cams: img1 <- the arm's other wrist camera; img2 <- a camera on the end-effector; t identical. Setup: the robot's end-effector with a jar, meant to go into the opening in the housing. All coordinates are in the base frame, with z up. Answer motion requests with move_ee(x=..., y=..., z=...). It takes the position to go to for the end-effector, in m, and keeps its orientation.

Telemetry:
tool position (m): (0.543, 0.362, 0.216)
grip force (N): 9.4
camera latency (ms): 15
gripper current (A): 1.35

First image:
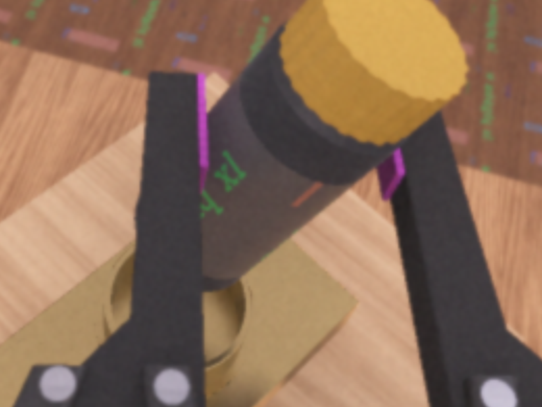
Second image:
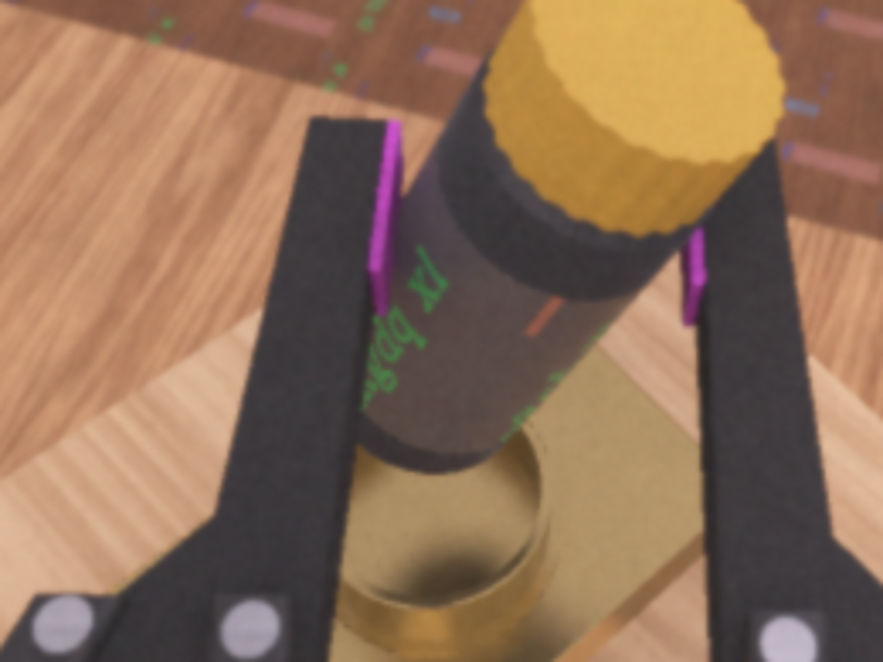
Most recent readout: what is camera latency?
15 ms
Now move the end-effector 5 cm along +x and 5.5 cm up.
move_ee(x=0.593, y=0.362, z=0.271)
